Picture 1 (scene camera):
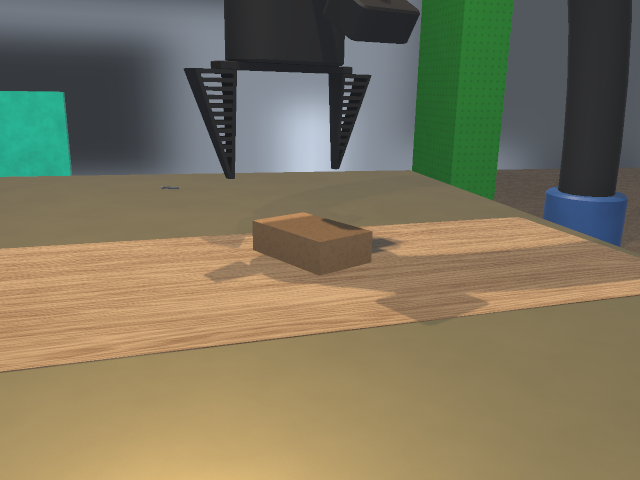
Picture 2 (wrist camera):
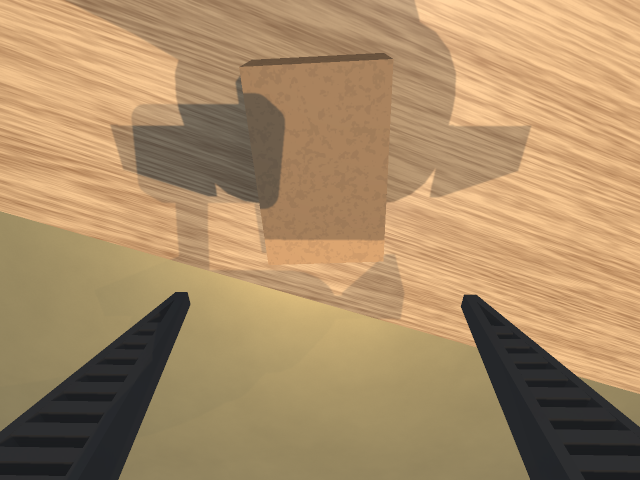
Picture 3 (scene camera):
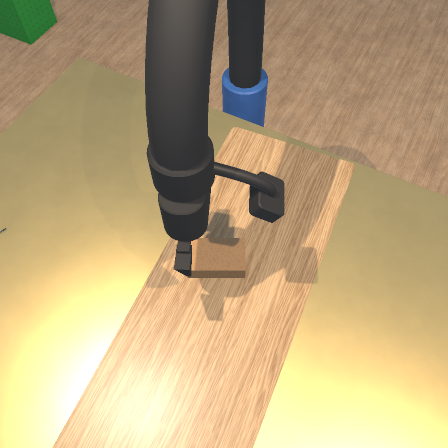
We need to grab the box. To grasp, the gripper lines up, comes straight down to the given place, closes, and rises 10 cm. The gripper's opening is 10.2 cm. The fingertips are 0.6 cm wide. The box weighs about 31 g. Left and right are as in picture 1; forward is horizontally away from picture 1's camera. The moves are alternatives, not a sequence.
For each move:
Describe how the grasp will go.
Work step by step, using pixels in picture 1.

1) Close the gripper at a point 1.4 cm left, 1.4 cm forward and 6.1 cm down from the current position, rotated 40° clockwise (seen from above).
Open fingertips: (214, 237) and (328, 240)
Their height above the table: 0.4 cm
Way in: clear.
The fingers overlap it by 2.2 cm from their tips.
They meet a corner or a slope.
That's too steep for friction to hold.
Answer: It slips out as the fingers close.

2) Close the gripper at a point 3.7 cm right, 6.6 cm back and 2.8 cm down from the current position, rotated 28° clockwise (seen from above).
Open fingertips: (262, 226) and (397, 223)
Their height above the table: 3.6 cm
Way in: clear.
Between the pads: nothing. They close 1.1 cm short of it.
Answer: The fingers miss it, and close on air.

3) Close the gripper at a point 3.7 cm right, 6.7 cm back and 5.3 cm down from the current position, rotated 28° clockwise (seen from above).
Open fingertips: (261, 259) and (395, 255)
Their height above the table: 1.2 cm
Way in: clear.
The fingers overlap it by 1.4 cm from their tips.
They meet a corner or a slope.
That's too steep for friction to hold.
Answer: It slips out as the fingers close.
